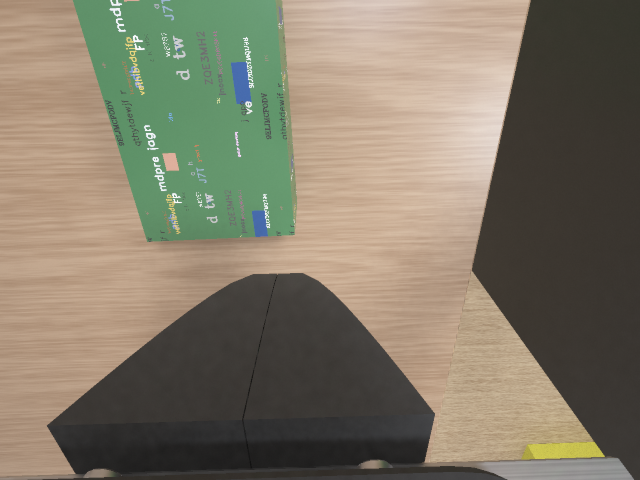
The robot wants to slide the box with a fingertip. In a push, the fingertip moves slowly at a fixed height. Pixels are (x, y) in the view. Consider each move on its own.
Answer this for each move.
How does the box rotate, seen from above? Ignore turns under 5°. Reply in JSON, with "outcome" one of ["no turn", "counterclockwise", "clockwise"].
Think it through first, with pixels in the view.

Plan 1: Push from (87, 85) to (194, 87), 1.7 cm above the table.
Center of mass: (212, 125)
Looking along the push, its line passes 2.1 cm left of the center of mass.
Pushing on the left turns it clockwise.
Answer: {"outcome": "clockwise"}

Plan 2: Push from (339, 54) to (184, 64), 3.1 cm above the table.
Center of mass: (212, 125)
Looking along the push, its line passes 3.5 cm right of the center of mass.
Pushing on the right turns it counterclockwise.
Answer: {"outcome": "counterclockwise"}
